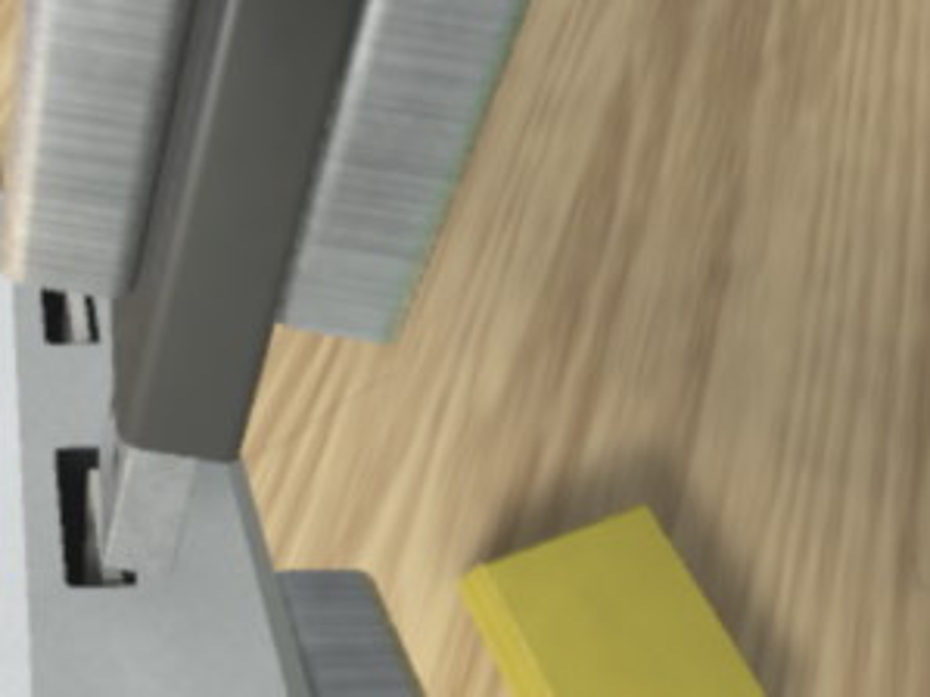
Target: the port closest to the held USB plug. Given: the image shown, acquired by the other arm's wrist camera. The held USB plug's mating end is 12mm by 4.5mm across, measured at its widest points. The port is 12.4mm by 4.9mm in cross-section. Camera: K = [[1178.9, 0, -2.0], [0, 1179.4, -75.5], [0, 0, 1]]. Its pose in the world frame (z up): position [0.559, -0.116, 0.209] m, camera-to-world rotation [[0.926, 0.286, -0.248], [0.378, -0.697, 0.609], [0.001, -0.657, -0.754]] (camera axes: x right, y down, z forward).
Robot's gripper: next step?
Tilt the held USB plug's tail end 8 degrees to the left, pivoting on its tip. Turn it 5 degrees anticlockwise, as seen from its tail end. Shift the held USB plug 2.7 mm to the left and 1.6 mm further from the camera. Then slide it straight in.
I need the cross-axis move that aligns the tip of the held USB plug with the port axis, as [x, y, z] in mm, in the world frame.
[-2.9, 0.6, -0.9]
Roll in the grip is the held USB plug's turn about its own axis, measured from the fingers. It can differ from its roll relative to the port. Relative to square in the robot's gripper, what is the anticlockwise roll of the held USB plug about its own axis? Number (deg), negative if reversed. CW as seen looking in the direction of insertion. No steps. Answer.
0
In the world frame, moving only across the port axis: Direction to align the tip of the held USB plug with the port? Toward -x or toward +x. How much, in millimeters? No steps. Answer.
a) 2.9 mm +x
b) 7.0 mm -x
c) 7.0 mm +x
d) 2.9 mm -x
d
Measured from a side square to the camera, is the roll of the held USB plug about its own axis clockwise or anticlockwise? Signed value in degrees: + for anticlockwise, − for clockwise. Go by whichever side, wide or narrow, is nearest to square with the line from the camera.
13
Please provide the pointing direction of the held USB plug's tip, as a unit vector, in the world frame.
[0.05, -0.52, -0.85]
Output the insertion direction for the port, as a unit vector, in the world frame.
[0.18, -0.46, -0.87]
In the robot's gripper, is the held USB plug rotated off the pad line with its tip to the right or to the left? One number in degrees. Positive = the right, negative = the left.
0
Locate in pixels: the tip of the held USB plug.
(132, 502)
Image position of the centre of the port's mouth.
(92, 512)
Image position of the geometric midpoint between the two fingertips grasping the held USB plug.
(190, 250)
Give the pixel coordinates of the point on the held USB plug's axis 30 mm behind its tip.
(223, 114)
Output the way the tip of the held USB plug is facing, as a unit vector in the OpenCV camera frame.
[-0.15, 0.94, 0.32]
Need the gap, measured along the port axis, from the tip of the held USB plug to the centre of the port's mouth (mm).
2.9 mm
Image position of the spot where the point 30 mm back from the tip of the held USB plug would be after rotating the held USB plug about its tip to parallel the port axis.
(155, 112)
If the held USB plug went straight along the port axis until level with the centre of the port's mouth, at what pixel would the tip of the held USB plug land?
(130, 534)
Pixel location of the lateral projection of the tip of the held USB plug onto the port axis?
(94, 480)
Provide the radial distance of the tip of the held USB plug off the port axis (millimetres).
3.1 mm
